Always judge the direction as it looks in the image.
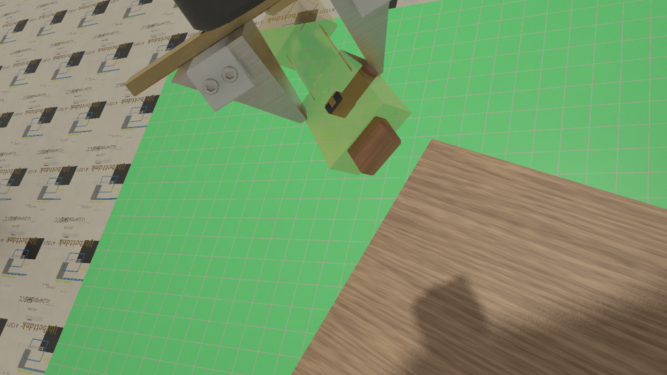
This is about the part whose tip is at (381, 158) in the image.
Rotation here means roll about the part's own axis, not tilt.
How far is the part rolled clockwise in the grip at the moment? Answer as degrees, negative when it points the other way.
-25
